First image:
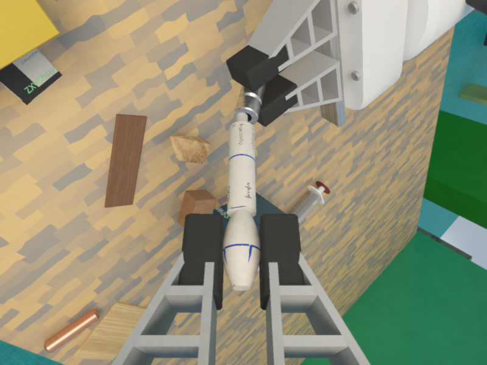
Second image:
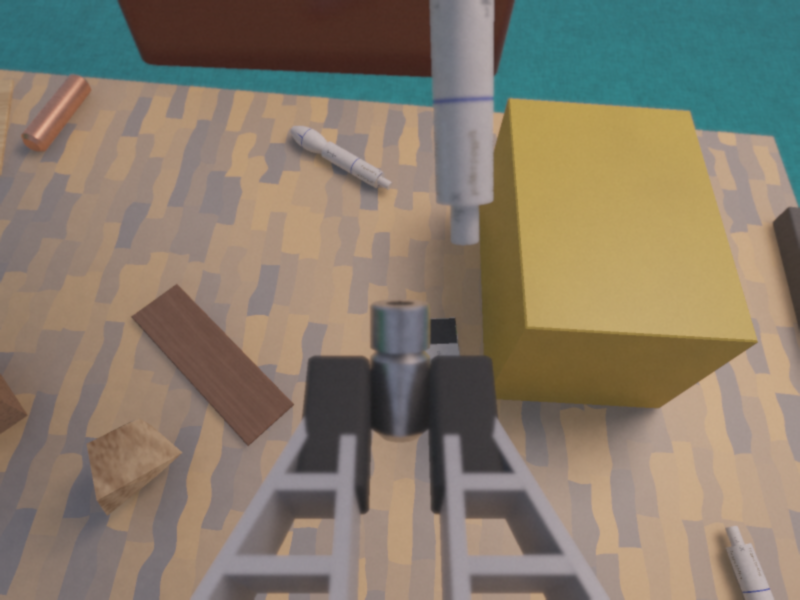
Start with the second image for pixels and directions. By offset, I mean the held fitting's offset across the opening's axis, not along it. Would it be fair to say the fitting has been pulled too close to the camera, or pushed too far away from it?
pulled
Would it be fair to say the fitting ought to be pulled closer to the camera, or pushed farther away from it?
pushed
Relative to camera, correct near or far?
Far
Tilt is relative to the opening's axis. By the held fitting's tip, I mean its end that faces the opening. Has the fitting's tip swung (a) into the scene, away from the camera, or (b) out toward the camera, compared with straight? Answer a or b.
a
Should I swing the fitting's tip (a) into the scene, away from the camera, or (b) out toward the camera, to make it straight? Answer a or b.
b
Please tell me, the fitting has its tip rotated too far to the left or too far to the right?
Too far to the right.
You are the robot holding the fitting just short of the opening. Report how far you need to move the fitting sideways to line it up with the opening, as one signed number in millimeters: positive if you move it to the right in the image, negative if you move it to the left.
-10.9 mm
